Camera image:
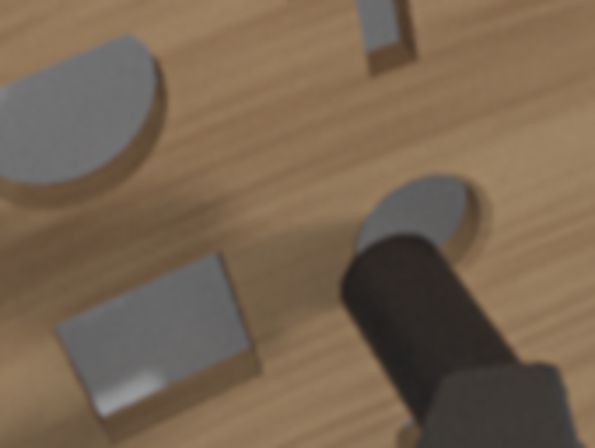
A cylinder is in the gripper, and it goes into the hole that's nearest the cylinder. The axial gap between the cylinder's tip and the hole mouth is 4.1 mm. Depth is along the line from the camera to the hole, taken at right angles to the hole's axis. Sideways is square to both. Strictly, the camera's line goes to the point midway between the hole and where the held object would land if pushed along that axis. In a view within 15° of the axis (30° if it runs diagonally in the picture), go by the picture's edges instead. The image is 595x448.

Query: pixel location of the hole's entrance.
(424, 238)
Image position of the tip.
(391, 278)
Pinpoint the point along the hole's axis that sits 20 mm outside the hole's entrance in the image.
(506, 347)
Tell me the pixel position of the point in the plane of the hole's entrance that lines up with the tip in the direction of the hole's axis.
(376, 257)
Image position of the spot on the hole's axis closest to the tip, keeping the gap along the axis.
(439, 258)
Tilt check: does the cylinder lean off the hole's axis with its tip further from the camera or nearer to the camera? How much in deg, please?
0°
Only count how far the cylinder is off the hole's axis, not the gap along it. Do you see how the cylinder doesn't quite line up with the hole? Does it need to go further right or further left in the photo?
It needs to go further right.
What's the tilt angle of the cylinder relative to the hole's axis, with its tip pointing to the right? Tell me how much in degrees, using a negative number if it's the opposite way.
0
